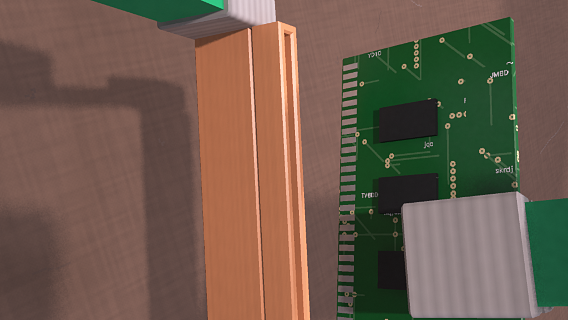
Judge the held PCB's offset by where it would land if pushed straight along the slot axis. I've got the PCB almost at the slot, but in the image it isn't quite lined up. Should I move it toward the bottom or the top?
top
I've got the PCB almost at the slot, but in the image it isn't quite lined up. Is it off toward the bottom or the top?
bottom
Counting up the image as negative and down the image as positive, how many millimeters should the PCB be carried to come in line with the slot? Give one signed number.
-3.6 mm
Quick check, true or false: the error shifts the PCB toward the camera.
False
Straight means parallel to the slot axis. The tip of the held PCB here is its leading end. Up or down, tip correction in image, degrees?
Up 1.7°
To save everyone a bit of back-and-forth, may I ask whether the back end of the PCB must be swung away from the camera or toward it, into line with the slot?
Away
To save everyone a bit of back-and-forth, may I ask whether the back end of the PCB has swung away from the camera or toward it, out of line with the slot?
Toward
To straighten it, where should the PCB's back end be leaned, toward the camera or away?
It should be leaned away from the camera.
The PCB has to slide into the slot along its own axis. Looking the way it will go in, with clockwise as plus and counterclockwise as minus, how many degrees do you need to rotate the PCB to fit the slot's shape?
-11.5°
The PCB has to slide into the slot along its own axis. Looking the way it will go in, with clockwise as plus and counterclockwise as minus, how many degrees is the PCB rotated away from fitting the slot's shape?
+11.5°
